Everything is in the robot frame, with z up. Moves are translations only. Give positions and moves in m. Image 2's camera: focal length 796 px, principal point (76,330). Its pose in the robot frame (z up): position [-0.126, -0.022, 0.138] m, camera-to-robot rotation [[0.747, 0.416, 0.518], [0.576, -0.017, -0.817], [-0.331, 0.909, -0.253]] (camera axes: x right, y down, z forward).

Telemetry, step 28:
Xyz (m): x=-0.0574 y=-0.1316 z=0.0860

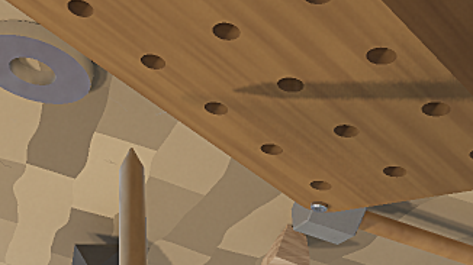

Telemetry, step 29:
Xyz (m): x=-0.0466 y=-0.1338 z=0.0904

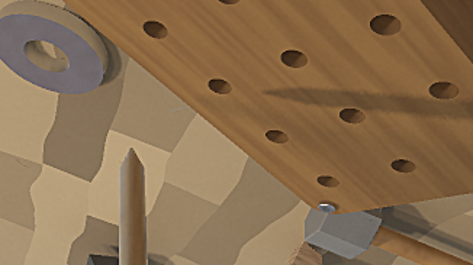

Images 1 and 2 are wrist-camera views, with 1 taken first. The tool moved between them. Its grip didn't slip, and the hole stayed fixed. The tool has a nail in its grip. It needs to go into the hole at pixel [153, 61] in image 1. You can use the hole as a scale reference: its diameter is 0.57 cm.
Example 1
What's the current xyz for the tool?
x=-0.0466 y=-0.1338 z=0.0904
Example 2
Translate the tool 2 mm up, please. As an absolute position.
x=-0.0466 y=-0.1338 z=0.0924
